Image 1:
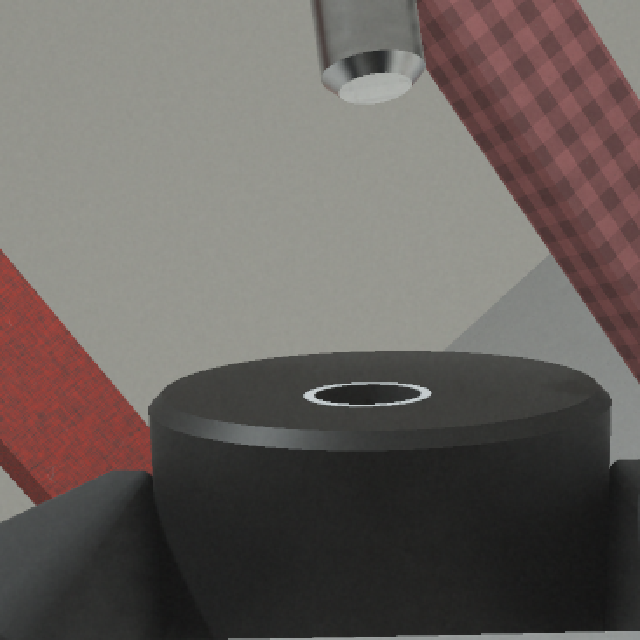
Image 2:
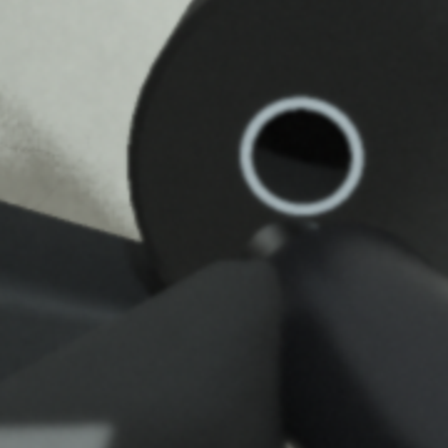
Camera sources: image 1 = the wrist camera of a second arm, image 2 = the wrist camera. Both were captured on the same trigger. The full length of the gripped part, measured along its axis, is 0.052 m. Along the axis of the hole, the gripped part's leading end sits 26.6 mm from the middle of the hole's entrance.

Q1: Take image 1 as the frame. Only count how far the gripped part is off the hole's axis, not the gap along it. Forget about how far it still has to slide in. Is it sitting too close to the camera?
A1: No

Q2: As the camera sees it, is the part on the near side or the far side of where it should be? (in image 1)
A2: the far side

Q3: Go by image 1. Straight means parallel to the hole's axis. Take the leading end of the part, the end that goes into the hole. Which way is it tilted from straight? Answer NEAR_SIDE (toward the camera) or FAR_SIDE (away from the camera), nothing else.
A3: NEAR_SIDE

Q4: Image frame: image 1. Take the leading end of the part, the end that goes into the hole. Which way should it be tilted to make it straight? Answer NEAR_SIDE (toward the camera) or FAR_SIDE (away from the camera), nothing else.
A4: FAR_SIDE

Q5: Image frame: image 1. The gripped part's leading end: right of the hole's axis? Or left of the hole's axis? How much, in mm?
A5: right, 1 mm

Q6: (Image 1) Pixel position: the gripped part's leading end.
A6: (375, 88)

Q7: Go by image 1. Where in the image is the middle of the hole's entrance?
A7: (367, 394)

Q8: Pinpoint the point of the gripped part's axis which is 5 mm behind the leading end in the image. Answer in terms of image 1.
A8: (367, 33)

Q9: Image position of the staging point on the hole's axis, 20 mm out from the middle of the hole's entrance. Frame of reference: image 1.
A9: (362, 167)

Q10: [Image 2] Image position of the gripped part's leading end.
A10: (285, 268)

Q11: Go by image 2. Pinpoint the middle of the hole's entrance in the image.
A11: (301, 156)

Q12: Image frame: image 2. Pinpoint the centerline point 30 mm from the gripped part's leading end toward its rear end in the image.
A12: (412, 406)

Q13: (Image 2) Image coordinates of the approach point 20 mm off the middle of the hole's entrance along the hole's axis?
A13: (286, 226)

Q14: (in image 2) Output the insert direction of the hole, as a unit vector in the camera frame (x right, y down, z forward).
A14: [-0.01, -0.34, 0.94]

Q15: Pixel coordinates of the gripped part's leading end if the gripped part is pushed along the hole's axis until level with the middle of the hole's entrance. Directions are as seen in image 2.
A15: (306, 170)

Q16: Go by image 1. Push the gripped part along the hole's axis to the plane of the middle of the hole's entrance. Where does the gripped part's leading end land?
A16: (381, 392)
